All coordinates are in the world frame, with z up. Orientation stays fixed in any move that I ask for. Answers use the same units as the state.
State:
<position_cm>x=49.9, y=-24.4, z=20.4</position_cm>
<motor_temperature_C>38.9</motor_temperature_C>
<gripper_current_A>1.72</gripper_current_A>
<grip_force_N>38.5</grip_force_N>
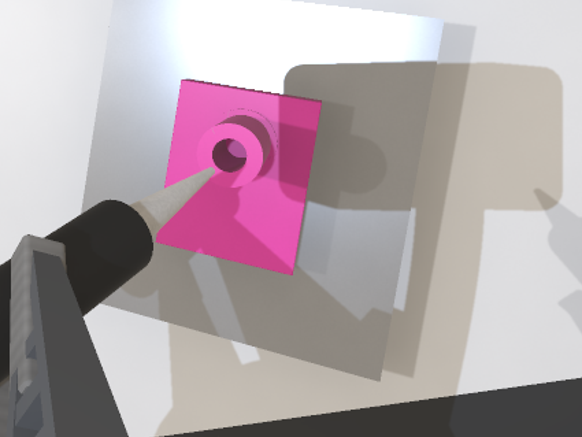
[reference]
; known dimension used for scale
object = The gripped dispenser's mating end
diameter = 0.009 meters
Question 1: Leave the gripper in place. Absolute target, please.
x=49.9, y=-24.4, z=20.4
